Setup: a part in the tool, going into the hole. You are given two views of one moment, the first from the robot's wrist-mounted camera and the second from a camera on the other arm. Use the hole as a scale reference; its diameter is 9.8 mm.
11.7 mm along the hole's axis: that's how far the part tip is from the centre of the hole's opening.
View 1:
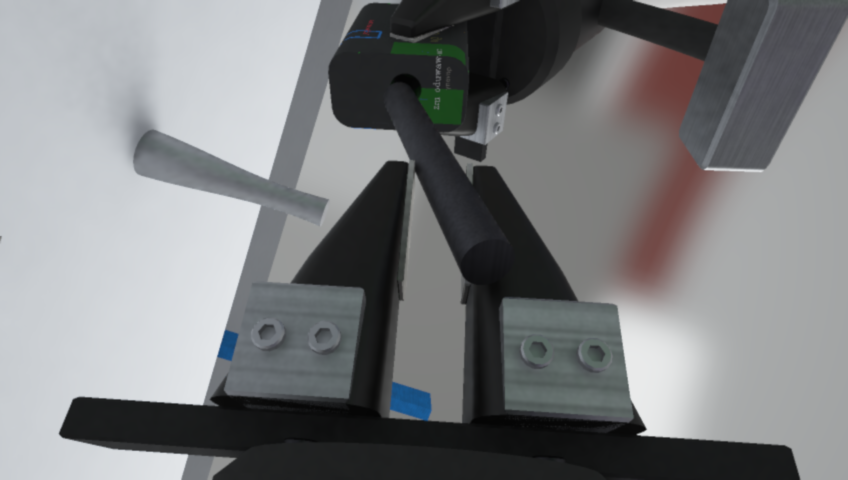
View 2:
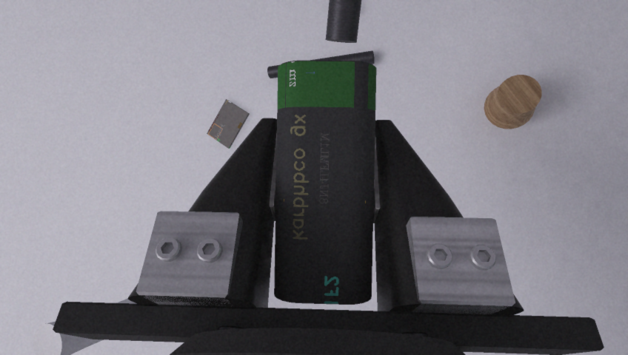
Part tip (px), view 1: (398, 98)
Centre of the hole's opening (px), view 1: (405, 89)
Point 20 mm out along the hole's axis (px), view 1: (399, 117)
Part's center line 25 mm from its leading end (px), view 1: (416, 131)
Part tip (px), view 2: (341, 41)
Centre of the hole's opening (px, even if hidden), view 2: (333, 81)
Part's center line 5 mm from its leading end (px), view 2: (343, 22)
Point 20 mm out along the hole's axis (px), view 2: (334, 10)
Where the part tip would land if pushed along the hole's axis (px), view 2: (340, 82)
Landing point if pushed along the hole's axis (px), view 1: (402, 82)
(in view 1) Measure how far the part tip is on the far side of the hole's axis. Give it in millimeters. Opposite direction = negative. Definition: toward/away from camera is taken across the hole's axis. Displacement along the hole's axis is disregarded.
-1.8
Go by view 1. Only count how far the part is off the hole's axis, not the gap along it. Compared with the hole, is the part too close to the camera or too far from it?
Too close
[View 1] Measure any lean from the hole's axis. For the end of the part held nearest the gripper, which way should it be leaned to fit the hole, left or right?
left
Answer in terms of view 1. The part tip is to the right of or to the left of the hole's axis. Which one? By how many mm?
1.4 mm left
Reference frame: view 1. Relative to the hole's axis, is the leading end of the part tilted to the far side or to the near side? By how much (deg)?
8 degrees to the far side
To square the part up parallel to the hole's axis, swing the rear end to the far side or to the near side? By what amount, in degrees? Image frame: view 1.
8 degrees to the far side
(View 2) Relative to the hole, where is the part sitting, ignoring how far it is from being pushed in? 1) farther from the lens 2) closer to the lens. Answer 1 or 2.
1
